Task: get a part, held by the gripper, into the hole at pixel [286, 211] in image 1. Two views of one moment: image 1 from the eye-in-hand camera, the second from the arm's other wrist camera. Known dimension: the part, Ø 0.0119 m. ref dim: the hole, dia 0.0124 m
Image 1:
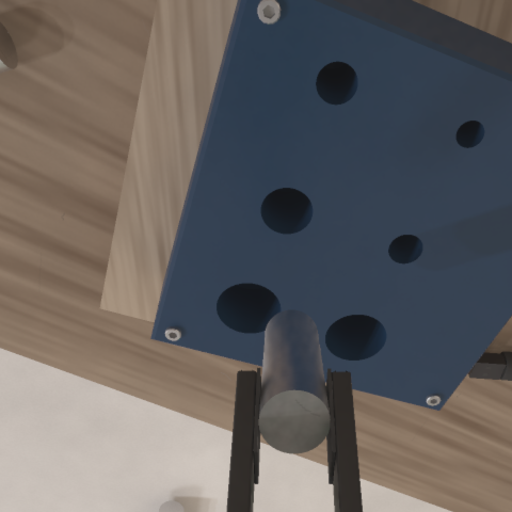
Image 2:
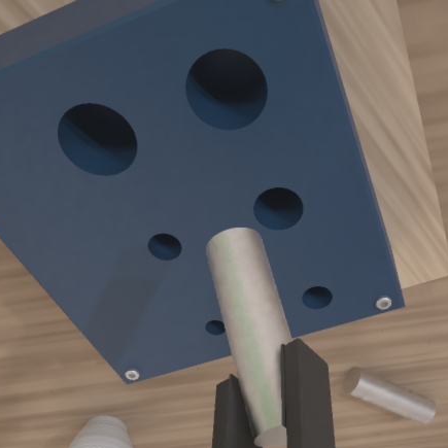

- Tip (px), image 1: (291, 335)
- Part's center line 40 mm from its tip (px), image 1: (294, 416)
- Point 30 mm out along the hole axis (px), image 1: (286, 288)
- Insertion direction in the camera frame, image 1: [-0.02, -0.71, 0.70]
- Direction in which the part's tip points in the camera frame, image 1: [-0.04, -0.41, 0.91]
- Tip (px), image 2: (234, 246)
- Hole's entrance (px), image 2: (278, 209)
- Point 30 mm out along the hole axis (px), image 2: (282, 289)
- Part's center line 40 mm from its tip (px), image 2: (283, 423)
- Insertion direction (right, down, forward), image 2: [-0.04, -0.75, 0.66]
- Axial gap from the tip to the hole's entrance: 28.2 mm
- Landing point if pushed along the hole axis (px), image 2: (236, 172)
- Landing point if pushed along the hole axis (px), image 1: (291, 261)
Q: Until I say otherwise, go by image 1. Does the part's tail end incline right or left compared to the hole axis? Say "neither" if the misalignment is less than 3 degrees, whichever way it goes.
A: neither
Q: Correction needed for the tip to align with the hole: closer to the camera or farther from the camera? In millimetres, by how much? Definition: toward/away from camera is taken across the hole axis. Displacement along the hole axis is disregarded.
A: Closer, 14.3 mm
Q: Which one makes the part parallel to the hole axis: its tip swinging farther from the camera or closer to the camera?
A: Closer
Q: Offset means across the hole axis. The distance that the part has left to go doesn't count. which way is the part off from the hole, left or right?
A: right
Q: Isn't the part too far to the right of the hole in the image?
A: Yes
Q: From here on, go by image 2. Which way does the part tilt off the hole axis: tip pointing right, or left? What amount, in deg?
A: Left, 13 degrees
